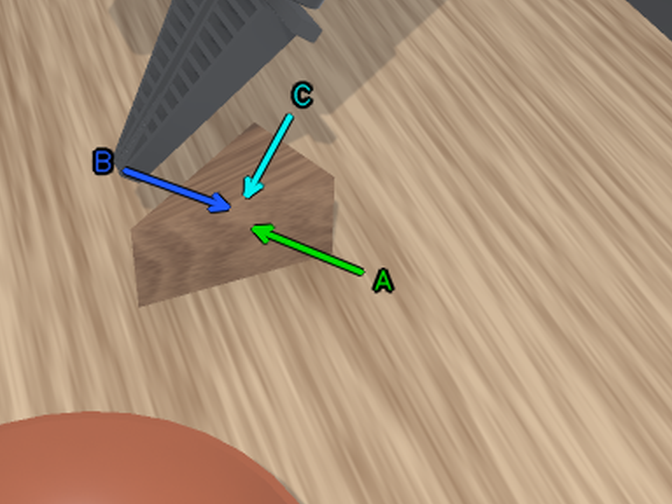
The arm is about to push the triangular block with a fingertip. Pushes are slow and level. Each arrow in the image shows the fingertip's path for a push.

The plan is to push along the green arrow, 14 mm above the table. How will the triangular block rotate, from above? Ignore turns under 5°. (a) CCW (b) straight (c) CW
a
